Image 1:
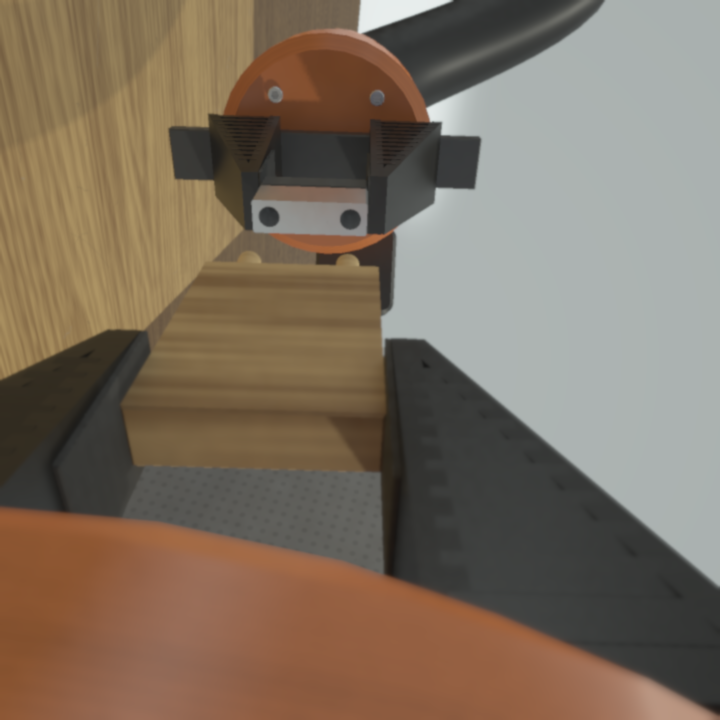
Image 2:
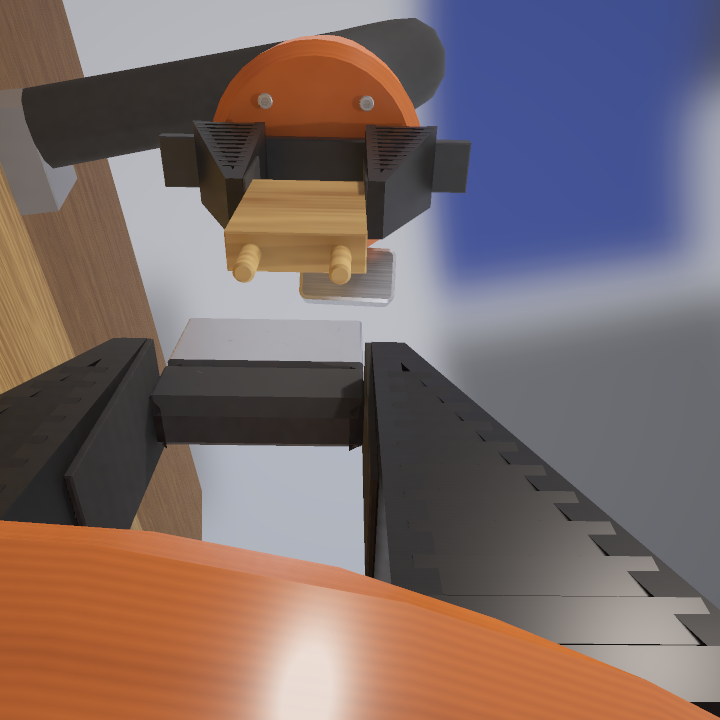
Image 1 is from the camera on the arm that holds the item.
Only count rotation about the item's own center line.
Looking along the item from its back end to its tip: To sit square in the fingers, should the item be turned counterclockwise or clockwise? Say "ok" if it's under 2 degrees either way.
ok

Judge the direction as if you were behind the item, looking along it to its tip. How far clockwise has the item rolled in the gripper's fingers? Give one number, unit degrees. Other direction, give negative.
0.0
